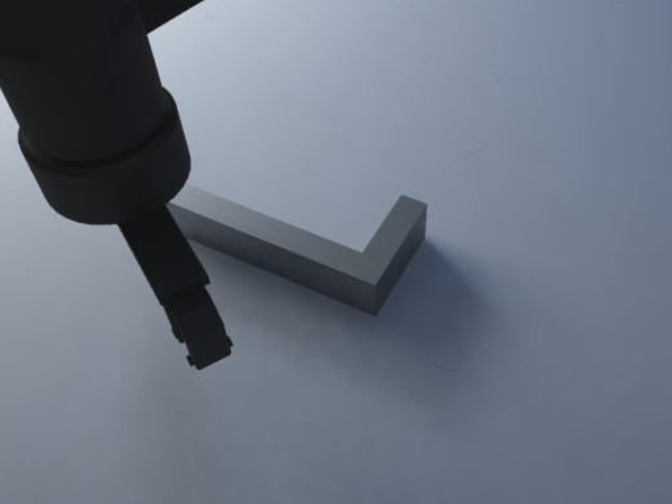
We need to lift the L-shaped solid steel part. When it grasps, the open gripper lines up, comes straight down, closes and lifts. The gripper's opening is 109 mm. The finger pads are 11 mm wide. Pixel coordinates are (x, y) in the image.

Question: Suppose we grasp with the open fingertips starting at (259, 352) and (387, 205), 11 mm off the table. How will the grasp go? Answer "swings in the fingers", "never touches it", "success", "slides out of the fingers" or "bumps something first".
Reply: success
